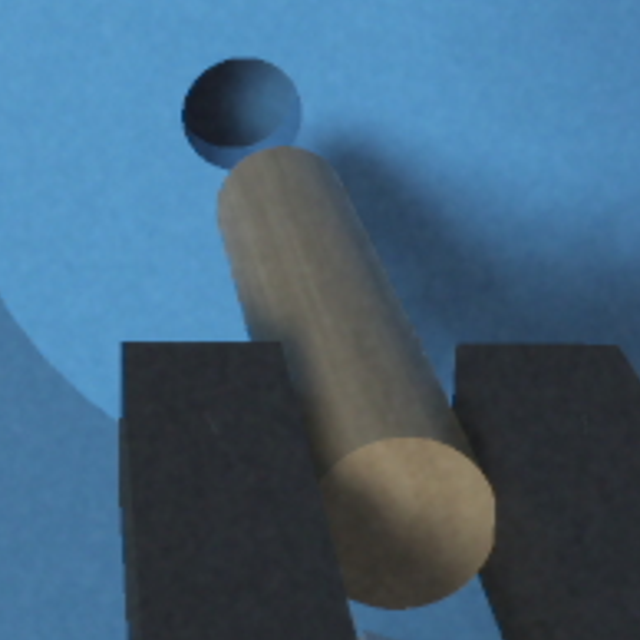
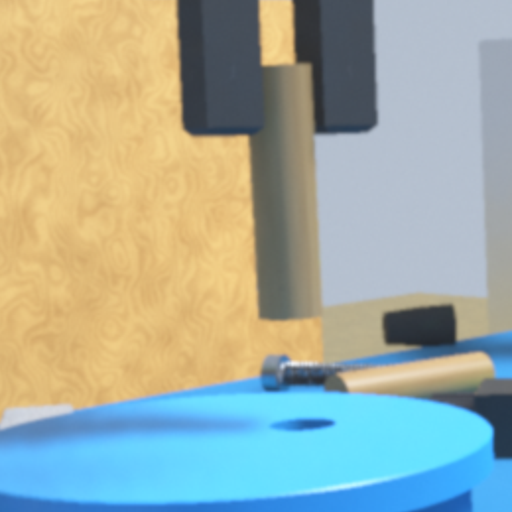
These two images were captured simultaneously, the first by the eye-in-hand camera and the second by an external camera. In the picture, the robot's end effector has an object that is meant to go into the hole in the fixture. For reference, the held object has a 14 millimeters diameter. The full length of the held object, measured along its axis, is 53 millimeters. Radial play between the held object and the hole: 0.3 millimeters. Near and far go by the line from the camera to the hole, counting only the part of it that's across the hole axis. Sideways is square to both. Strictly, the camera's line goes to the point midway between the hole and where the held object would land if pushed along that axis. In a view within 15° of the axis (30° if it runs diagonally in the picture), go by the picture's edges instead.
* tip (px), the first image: (281, 208)
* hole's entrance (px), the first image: (241, 114)
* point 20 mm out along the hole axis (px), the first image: (267, 182)
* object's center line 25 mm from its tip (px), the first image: (326, 327)
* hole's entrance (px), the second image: (302, 424)
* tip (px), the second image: (290, 316)
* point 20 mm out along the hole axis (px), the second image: (298, 333)
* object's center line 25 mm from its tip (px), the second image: (284, 199)
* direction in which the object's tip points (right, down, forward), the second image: [0.04, 0.99, 0.15]
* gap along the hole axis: 23.6 mm
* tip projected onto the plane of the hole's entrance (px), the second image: (296, 424)
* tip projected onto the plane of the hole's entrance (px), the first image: (249, 125)

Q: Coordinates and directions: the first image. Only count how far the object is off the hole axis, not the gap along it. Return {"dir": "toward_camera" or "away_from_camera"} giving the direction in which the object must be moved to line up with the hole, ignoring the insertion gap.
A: {"dir": "toward_camera"}

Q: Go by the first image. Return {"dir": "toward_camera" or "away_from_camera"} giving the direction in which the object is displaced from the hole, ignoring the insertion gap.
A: {"dir": "away_from_camera"}

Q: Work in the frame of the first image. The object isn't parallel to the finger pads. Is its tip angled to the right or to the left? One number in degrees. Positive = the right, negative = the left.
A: -1
